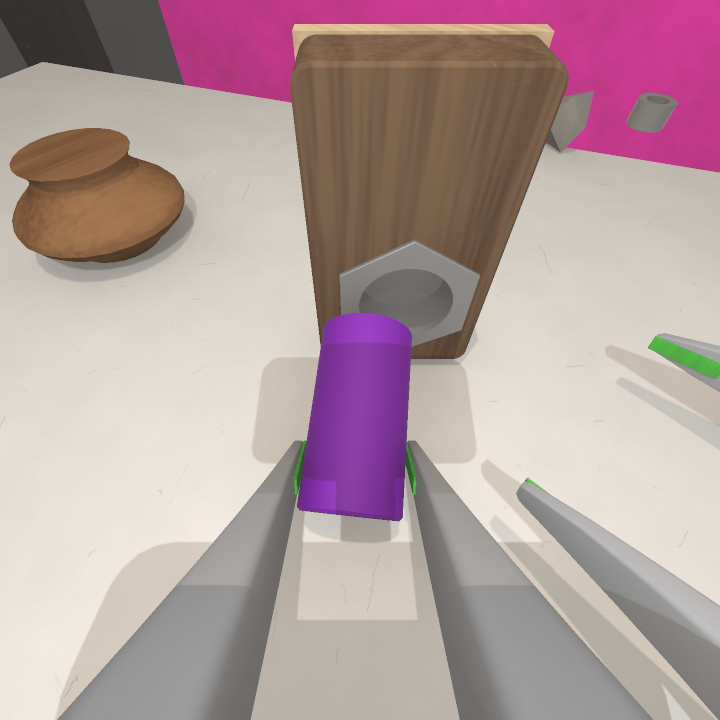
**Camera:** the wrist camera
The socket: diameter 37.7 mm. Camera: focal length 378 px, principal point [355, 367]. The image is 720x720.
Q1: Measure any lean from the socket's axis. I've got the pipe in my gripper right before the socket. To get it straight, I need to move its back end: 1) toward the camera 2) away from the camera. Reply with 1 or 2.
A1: 1
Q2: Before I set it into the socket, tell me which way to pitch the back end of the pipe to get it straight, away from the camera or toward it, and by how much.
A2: Toward the camera by 13°
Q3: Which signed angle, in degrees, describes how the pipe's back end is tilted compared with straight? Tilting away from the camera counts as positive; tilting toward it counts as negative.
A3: +13°
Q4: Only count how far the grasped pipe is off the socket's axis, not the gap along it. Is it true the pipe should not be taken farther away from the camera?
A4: Yes
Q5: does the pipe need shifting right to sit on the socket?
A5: yes
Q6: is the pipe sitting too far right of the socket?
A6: no
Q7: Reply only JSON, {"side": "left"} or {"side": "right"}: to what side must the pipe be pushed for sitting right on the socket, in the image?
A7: {"side": "right"}
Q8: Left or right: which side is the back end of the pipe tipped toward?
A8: Left
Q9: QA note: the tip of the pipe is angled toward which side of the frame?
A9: Right
